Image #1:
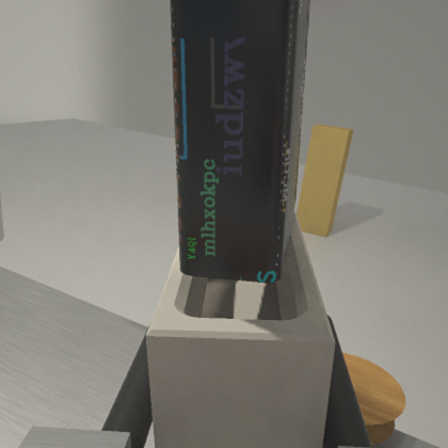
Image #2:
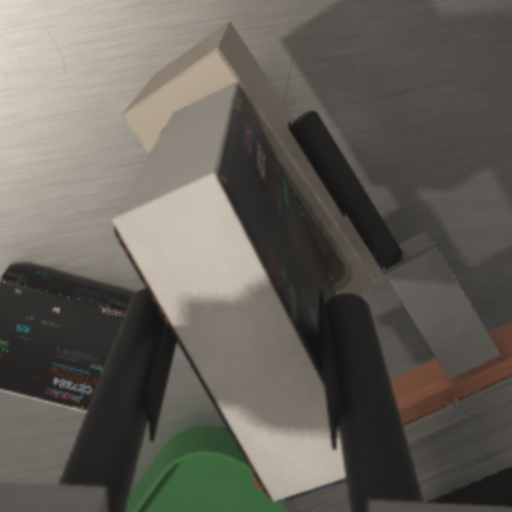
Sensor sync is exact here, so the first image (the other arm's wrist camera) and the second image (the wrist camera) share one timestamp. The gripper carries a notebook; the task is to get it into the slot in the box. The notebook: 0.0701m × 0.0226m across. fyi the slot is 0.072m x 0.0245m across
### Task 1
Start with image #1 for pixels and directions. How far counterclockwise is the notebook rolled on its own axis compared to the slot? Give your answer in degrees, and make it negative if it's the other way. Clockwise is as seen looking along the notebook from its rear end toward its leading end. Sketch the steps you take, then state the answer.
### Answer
Across its leading end, its midline runs from (211, 223) to (290, 228)
Matched to the slot, that would run from (210, 224) to (290, 226)
So it's rolled about 8° clockwise
Answer: -8
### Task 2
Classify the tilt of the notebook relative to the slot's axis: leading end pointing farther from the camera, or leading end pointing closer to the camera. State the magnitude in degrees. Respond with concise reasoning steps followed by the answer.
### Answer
If it were straight, the notebook would be seen about 70° from end-on
It's seen about 70° from end-on
Its rear end leans 70 - 70 = 0°
Answer: 0°
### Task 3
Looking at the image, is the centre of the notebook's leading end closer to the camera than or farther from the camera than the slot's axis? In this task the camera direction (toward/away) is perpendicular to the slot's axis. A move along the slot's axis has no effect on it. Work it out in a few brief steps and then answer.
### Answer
Image #1: leading end at (250, 225), slot at (242, 246)
Image #2: leading end at (255, 200), slot at (258, 209)
Let g be the gap along the axis, d the offset away from image #1's camera, and s the offset to the right in image #1
s ≈ 2.1 mm
In image #1 it looks 5.8 mm out along the axis: 0.92 g + 0.39 d = 5.8
In image #2 it looks -2.8 mm out along the axis: 0.36 g - 0.76 d - 0.53 s = -2.8
Solving: g = 4.5 mm, d = 4.3 mm
Answer: Farther
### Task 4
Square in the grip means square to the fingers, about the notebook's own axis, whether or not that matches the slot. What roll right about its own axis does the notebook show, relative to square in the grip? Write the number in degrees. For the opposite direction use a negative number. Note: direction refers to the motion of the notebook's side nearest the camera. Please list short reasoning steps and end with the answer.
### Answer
Across its leading end, its midline runs from (211, 223) to (290, 228)
Square in the fingers, that would run from (218, 217) to (285, 234)
So it's rolled about 26° right
Answer: 26
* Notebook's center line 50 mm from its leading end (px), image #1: (256, 27)
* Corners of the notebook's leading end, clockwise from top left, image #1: (232, 191), (296, 194), (280, 285), (176, 275)
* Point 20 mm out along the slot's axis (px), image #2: (257, 234)
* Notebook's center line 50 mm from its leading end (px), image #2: (252, 271)
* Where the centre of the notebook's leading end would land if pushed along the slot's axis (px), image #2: (256, 195)
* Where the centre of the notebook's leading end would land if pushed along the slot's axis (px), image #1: (249, 240)
